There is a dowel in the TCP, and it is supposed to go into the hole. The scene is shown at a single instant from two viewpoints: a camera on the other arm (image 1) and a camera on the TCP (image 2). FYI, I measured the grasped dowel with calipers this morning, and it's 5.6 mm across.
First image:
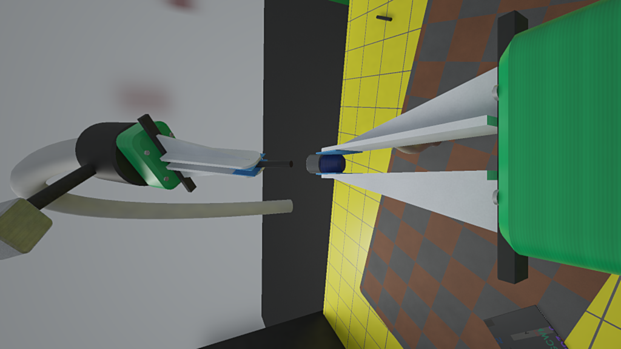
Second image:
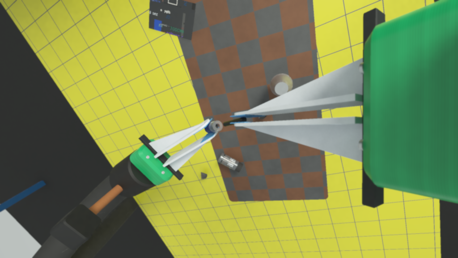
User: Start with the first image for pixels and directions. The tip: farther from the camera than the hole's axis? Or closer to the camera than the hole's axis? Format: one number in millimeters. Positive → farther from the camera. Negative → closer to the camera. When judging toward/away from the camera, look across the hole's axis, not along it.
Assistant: 0.2
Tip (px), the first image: [291, 164]
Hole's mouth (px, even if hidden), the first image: [310, 163]
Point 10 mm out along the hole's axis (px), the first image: [299, 163]
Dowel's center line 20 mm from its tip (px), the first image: [271, 164]
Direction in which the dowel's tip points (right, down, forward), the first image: [0.88, 0.02, -0.47]
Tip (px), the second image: [225, 124]
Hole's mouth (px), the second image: [217, 126]
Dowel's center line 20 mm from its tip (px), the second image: [234, 121]
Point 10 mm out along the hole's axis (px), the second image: [221, 125]
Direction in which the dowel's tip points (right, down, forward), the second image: [-0.51, 0.09, 0.85]
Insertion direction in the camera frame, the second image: [-0.52, 0.08, 0.85]
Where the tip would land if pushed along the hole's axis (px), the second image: [217, 125]
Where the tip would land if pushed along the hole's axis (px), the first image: [310, 163]

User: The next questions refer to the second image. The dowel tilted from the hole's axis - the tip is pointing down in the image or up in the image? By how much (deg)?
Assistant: 0 deg
